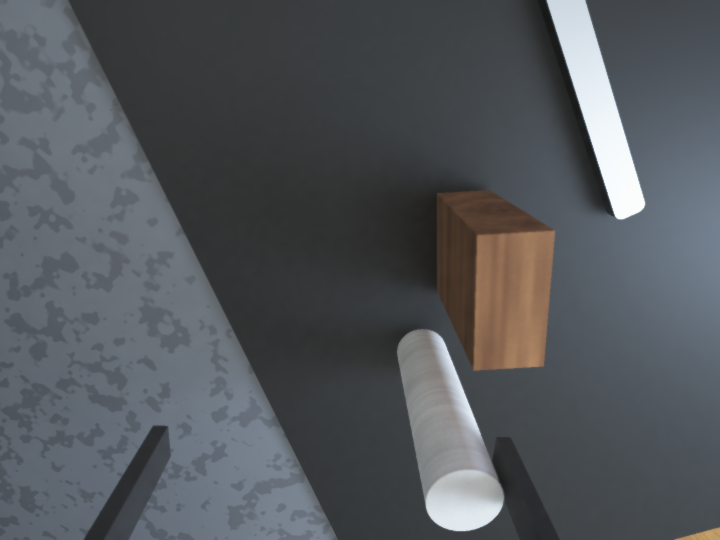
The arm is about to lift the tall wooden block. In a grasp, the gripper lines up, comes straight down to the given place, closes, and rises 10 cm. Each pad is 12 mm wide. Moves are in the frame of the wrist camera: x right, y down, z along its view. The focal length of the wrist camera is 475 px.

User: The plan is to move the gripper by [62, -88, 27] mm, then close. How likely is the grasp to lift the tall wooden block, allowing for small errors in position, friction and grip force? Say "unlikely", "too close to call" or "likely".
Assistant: likely

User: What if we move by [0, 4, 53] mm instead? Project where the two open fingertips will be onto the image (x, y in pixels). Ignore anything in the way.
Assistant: [217, 406] and [460, 414]

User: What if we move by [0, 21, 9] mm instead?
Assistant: [179, 492] and [485, 500]
